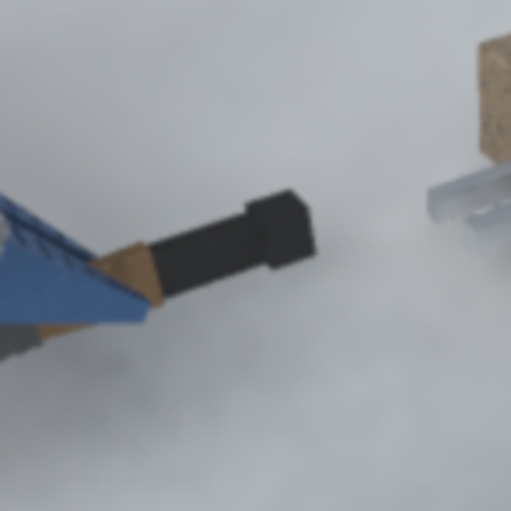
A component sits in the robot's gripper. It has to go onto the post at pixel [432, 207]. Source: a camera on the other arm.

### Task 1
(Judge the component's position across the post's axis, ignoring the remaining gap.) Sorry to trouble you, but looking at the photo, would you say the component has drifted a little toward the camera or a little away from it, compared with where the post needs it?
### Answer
away
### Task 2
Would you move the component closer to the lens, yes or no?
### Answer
Yes
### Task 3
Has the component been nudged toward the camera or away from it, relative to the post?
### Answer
Away from it
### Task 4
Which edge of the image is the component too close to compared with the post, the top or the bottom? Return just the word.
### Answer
top
